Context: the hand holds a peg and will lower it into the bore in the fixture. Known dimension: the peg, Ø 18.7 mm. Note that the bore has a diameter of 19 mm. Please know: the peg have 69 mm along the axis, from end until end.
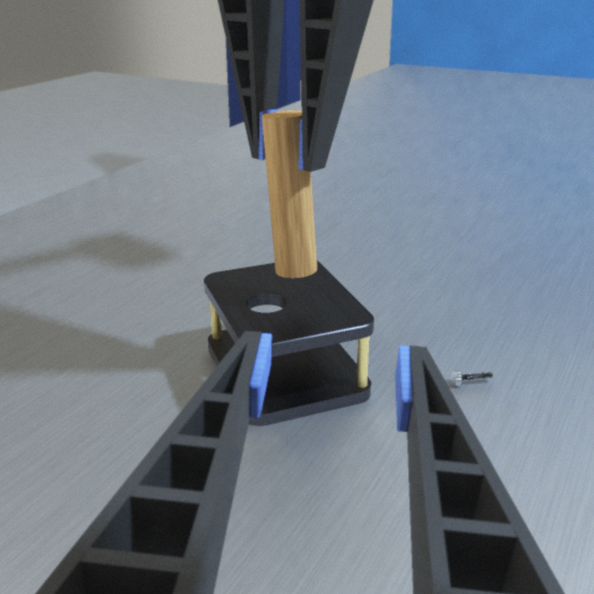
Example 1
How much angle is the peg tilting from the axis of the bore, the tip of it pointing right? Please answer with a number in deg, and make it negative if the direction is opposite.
4
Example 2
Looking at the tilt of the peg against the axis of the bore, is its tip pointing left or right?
right
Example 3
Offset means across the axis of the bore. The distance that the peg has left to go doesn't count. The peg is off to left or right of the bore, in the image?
Right
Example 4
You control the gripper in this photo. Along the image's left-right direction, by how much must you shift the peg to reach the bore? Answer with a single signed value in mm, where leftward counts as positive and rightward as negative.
+13.8 mm
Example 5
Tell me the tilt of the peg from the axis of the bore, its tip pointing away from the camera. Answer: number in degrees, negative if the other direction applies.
-4
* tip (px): (296, 270)
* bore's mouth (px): (266, 302)
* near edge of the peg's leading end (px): (296, 277)
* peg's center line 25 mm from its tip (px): (292, 216)
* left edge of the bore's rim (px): (245, 303)
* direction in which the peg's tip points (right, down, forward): [0.07, 0.93, 0.37]
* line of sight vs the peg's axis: 69 degrees
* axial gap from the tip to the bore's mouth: 16.4 mm
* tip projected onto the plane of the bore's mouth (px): (296, 302)
